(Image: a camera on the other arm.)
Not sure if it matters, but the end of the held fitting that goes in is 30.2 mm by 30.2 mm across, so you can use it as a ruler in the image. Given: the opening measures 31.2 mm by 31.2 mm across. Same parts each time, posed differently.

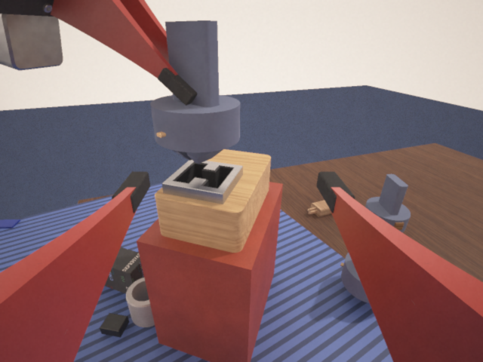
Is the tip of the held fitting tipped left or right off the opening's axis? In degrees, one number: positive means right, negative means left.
0

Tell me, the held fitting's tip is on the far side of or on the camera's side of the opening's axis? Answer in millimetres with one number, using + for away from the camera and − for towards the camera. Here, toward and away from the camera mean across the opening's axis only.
2

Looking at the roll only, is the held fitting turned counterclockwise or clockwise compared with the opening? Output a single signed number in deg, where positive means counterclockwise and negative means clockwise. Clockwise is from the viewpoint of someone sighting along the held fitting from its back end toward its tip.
-22

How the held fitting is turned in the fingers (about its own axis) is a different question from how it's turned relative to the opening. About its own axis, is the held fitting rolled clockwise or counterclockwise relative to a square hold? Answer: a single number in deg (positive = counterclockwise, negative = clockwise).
-22

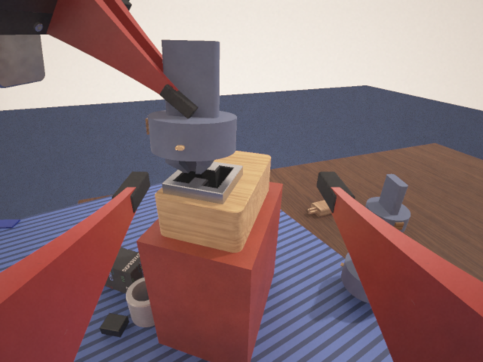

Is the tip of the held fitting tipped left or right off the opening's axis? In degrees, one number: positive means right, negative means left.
-2

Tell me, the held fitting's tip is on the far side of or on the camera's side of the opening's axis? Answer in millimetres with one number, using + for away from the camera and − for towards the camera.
3

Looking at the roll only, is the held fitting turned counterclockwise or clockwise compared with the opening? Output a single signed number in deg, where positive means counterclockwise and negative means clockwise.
10

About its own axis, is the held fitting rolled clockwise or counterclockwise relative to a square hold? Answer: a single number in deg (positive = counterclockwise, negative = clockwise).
2

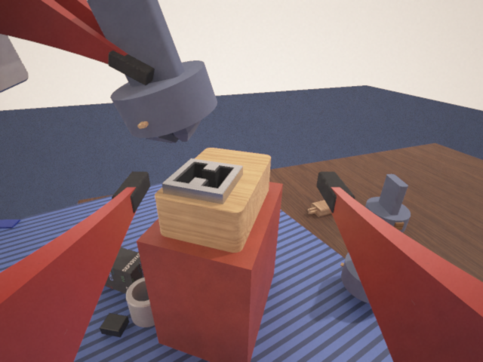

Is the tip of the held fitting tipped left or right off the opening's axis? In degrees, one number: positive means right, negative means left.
17

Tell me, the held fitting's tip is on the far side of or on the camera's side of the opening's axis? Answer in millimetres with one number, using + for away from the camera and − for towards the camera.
-1

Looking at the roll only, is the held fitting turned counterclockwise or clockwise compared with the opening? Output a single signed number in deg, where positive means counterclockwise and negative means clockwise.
0

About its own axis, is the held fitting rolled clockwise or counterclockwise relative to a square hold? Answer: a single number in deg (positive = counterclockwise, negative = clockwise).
0

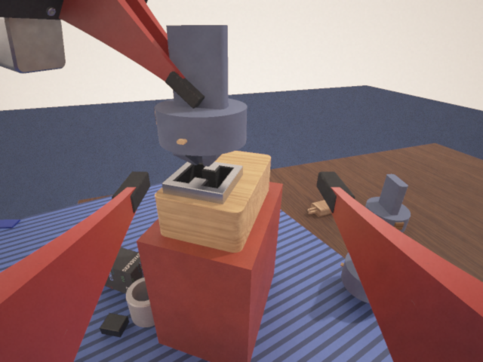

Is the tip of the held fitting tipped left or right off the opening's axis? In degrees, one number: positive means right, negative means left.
0

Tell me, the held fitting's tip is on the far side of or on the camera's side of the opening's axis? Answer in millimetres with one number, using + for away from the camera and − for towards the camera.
0

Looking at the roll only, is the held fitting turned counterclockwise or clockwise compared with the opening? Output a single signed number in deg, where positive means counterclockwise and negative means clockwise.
0

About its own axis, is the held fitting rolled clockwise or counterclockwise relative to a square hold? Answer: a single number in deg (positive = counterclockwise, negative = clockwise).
0

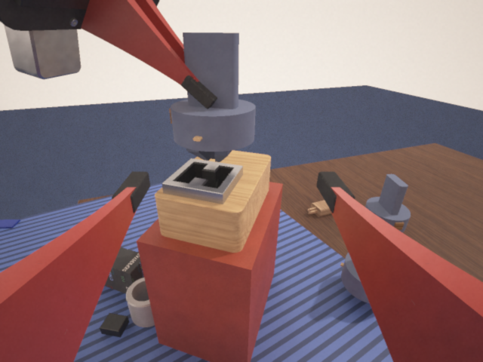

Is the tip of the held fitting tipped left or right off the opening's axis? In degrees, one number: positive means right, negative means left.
0

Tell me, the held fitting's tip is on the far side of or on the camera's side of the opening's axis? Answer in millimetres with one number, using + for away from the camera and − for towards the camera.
14

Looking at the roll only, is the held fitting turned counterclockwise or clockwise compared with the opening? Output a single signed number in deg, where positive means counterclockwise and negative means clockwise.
1

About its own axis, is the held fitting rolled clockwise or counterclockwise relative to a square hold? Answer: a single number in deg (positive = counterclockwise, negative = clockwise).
0

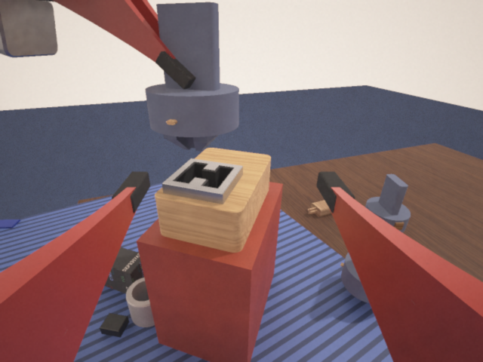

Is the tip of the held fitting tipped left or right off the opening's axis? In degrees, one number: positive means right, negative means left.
0

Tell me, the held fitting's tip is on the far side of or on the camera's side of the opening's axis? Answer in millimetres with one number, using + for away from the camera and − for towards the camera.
3

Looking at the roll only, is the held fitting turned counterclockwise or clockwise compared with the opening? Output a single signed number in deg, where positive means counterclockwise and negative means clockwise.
0

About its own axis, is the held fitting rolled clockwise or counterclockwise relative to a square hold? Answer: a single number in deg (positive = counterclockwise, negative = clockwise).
0

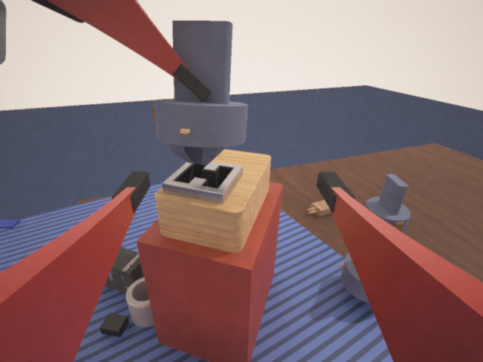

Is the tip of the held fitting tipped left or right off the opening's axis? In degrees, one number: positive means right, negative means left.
-4

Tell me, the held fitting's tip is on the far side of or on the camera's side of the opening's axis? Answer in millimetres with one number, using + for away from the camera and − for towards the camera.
-5

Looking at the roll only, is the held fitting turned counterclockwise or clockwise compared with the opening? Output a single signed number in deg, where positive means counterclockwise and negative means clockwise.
6

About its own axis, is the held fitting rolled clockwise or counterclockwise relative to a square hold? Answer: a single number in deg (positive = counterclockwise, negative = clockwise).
-18

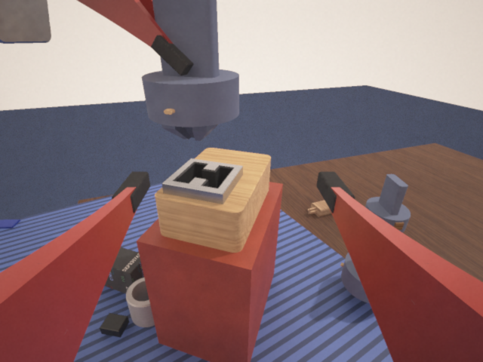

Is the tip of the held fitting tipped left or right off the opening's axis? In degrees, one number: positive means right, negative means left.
1

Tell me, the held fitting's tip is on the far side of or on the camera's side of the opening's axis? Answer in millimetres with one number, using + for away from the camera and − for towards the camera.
2

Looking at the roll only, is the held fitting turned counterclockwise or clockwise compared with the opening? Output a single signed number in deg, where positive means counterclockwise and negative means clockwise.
-1

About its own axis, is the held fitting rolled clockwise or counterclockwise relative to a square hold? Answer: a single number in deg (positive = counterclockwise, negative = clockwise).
-1
